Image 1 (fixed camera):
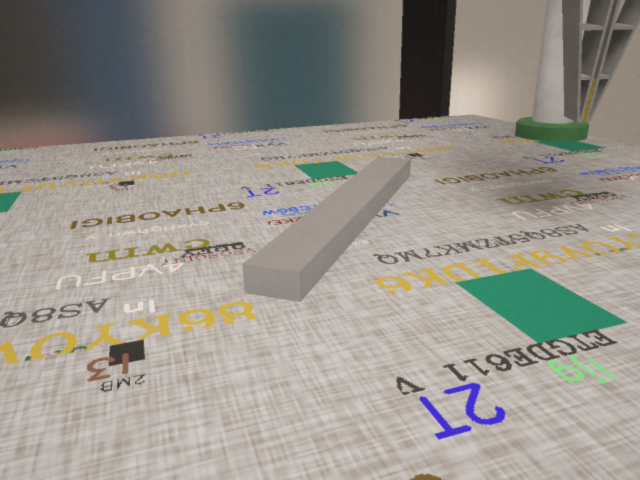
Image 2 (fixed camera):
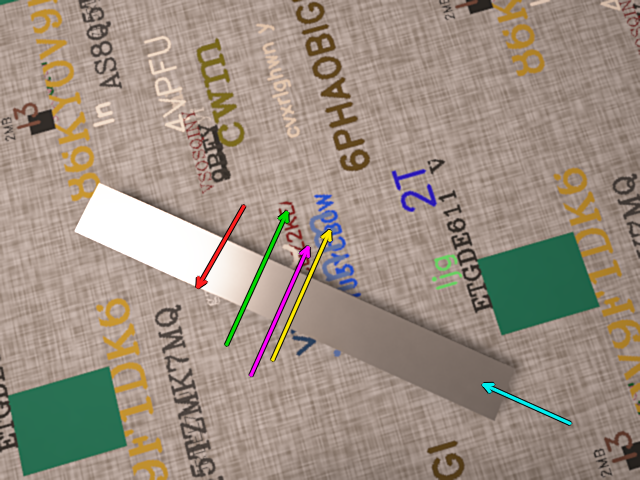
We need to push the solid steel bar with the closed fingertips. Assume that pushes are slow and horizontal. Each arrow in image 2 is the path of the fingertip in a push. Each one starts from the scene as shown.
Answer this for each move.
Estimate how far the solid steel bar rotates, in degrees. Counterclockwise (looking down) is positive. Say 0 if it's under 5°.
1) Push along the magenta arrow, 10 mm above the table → -18
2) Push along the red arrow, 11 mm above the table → 16
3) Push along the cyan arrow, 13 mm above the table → 0
